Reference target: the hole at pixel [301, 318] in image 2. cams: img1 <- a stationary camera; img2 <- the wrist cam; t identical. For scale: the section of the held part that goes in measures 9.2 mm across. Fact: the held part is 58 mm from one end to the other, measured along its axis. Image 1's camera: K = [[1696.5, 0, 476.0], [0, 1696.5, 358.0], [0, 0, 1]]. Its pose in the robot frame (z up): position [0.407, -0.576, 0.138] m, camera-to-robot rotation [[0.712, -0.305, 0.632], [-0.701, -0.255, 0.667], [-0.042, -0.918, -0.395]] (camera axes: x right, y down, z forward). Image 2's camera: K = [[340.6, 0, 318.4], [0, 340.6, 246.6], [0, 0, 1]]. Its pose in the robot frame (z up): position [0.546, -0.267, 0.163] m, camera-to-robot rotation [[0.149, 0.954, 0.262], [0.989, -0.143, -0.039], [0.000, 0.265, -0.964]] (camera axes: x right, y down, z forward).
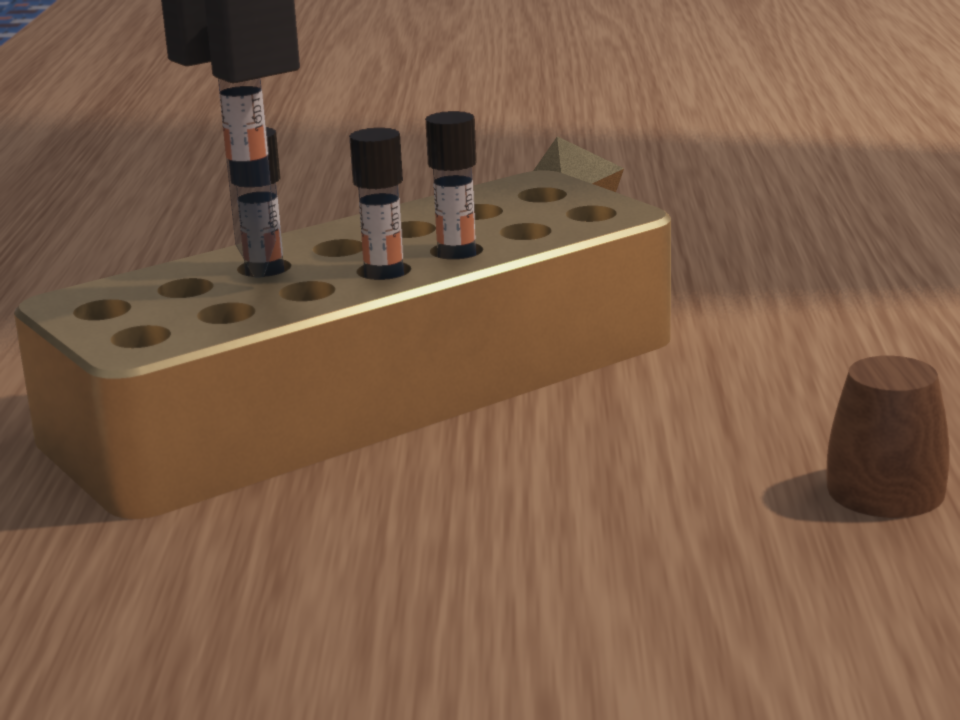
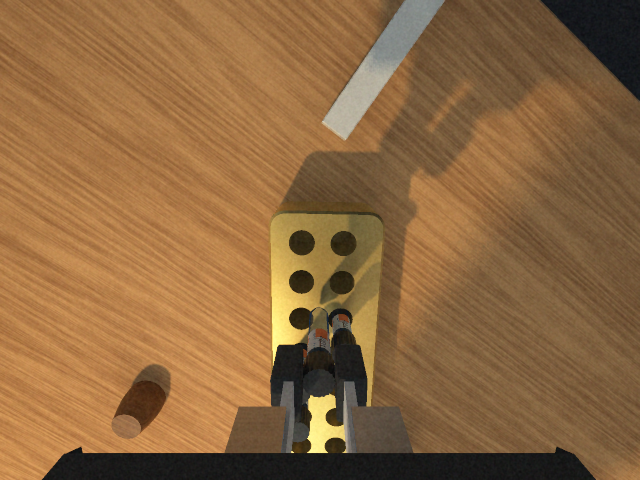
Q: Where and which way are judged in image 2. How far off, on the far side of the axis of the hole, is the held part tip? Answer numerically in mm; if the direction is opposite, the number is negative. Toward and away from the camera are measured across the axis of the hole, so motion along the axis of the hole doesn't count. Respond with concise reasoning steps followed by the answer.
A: Image 2: tip at [318, 308], hole at [301, 318]
Image 1: tip at [258, 276], hole at [307, 291]
Let g be the gap along the axis, d the offset away from image 2's camera, and s the offset to the right in image 2
s ≈ 8.7 mm
In image 2 it looks -5.8 mm out along the axis: 0.46 g + 0.89 d - 0.05 s = -5.8
In image 1 it looks 4.2 mm out along the axis: 0.94 g + 0.15 d + 0.32 s = 4.2
Solving: g = 2.7 mm, d = -7.4 mm
So: -7.4

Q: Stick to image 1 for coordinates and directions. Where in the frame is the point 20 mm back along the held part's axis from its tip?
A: [250, 192]

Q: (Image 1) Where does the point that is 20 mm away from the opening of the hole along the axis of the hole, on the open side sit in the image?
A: [299, 206]

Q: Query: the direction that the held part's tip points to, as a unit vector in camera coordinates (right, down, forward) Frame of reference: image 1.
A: [0.04, 0.92, 0.40]

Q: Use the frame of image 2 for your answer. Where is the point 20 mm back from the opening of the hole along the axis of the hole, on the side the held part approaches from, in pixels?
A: [299, 338]

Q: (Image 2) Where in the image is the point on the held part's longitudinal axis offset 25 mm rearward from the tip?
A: [318, 333]

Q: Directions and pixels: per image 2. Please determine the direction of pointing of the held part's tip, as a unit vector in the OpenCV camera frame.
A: [0.00, -0.27, 0.96]

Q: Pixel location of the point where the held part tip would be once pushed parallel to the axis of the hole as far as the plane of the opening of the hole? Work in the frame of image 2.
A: [318, 306]

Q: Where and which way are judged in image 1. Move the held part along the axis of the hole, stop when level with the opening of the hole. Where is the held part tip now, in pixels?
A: [260, 287]
